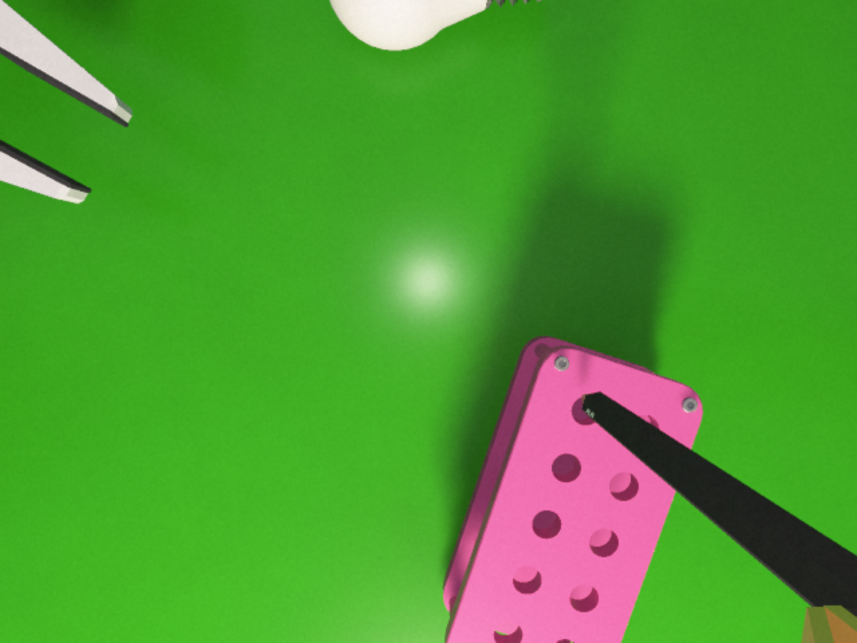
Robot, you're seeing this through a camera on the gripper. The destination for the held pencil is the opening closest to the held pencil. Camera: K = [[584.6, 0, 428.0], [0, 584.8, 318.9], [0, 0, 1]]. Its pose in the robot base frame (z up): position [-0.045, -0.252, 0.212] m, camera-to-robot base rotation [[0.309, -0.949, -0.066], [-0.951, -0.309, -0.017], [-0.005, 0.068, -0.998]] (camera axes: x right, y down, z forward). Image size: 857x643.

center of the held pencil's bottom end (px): [582, 395]
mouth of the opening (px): [586, 410]
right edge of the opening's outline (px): [601, 410]
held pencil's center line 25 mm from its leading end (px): [607, 414]
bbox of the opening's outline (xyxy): [571, 396, 601, 425]
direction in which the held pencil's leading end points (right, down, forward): [0.01, -0.06, 1.00]
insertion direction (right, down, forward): [0.00, -0.07, 1.00]
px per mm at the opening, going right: 3.3
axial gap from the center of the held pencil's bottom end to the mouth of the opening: 1.7 mm
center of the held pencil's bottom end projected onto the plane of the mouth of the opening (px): [581, 394]
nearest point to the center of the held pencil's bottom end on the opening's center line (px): [587, 412]
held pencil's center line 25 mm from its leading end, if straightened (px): [608, 415]
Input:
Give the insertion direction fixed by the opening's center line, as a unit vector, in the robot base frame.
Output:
[0.00, 0.00, -1.00]
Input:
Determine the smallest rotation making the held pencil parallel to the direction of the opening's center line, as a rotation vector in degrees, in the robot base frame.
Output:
[1, -1, 0]
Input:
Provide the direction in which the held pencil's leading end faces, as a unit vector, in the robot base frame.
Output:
[-0.01, -0.01, -1.00]
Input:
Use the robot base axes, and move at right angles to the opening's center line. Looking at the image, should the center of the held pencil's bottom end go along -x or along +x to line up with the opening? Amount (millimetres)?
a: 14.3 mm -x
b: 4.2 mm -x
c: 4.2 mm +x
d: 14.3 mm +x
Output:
b
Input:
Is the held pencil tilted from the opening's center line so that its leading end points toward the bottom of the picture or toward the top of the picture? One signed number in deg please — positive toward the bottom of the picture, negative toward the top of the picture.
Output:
+1
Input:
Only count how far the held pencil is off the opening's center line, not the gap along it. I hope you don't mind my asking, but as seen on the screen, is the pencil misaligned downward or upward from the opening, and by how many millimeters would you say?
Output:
Upward, 4.9 mm
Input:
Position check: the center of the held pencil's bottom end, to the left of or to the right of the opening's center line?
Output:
left
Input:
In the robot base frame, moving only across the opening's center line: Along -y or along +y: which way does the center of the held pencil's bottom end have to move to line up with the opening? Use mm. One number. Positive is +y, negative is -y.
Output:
-3.0
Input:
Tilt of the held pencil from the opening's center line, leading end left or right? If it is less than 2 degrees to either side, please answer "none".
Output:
none
